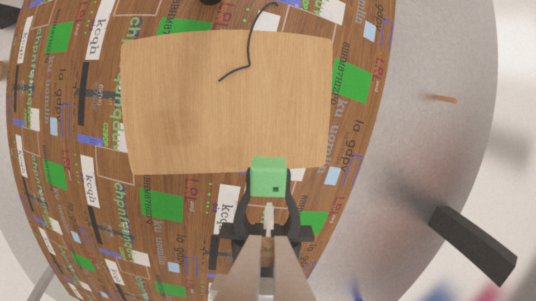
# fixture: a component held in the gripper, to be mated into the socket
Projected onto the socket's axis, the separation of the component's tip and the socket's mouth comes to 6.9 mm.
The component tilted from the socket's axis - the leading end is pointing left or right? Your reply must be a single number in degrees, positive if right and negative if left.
0
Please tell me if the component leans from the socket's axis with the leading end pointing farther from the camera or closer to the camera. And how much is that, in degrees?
11 degrees farther
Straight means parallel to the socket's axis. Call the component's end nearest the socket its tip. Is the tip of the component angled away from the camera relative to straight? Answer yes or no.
yes
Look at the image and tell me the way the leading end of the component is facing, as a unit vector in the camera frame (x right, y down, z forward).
[0.01, -0.13, 0.99]
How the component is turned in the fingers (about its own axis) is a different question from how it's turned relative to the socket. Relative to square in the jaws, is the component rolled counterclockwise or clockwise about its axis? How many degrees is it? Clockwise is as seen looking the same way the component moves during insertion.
Hard to tell from this view: probably between 36 degrees clockwise and 16 degrees counterclockwise. A closer look or another angle would help.
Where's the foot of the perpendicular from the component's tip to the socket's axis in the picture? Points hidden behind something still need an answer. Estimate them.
(275, 193)
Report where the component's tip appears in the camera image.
(269, 204)
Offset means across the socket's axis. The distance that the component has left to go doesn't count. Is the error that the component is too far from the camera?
Yes
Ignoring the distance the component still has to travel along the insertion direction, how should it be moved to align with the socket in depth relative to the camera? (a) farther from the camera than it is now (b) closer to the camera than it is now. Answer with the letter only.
b
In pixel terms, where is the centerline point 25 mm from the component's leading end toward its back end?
(268, 218)
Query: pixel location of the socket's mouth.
(275, 189)
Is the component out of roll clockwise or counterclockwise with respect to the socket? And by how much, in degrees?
Unclear from this view: somewhere between 11 degrees clockwise and 41 degrees counterclockwise. A closer look or another angle would help.
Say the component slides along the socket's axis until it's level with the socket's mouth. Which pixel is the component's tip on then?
(269, 200)
